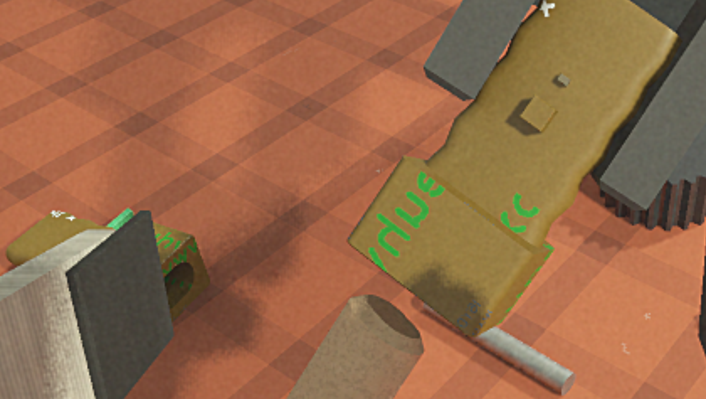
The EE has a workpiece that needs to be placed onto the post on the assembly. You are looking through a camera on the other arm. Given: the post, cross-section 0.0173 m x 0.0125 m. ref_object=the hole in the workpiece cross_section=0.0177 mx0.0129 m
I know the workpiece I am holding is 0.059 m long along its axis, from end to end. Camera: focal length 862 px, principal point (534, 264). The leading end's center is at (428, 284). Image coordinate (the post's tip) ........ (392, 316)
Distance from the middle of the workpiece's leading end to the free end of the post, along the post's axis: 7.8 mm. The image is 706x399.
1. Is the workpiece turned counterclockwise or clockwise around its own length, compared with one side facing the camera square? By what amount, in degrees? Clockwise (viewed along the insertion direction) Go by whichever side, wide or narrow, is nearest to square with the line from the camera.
Clockwise, 12.0°
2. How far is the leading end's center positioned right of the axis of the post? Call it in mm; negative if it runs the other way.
2
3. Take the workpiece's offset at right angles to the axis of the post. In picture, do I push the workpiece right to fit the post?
No
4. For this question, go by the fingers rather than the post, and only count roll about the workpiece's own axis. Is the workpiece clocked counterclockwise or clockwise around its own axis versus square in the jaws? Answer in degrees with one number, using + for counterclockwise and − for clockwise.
-18.3
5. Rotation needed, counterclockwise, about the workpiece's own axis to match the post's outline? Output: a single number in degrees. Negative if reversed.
-27.3
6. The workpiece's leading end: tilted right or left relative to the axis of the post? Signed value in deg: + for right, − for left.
-1.8
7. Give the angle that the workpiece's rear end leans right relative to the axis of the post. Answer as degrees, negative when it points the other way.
1.8
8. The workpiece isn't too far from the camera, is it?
Yes, it is.
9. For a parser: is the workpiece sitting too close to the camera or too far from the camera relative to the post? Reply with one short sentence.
It is too far from the camera.
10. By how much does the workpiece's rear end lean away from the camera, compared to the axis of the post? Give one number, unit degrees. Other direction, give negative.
1.0
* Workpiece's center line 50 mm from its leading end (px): (592, 48)
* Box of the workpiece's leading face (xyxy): [342, 236, 503, 340]
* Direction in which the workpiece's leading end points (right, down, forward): [-0.58, 0.80, 0.16]
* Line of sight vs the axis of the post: 71.5°
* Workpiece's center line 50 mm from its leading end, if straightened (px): (585, 43)
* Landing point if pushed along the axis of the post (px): (405, 318)
